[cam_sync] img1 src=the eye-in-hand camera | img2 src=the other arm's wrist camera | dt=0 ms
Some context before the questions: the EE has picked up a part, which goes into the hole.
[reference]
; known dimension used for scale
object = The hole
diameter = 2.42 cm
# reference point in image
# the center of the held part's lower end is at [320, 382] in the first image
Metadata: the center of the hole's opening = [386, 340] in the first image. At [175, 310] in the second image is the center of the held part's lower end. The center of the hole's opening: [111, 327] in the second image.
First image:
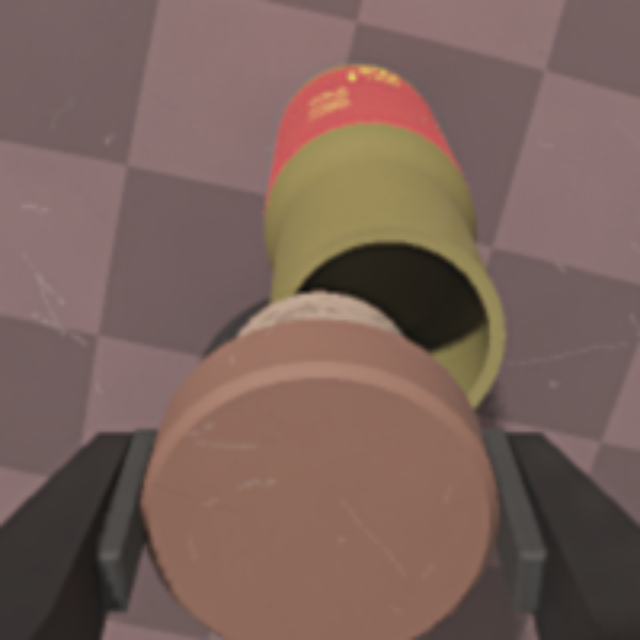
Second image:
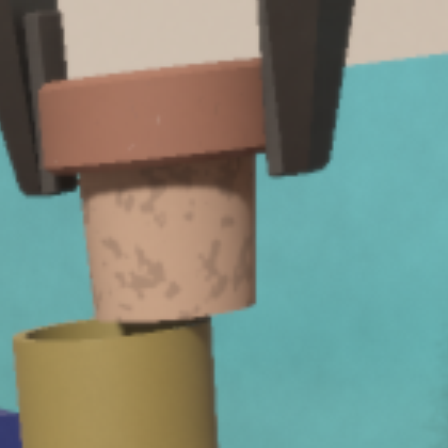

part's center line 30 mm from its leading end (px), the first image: [320, 524]
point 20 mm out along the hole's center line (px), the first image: [397, 421]
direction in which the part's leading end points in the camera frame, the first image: [0.00, -0.43, 0.90]
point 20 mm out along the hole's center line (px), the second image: [100, 177]
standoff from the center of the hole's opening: 1.5 mm
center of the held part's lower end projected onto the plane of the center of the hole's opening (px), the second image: [175, 321]
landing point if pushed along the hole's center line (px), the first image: [320, 377]
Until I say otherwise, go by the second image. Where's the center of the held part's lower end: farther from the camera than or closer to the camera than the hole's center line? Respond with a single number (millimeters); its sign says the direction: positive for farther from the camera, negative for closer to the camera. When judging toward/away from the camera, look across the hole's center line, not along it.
-0.1
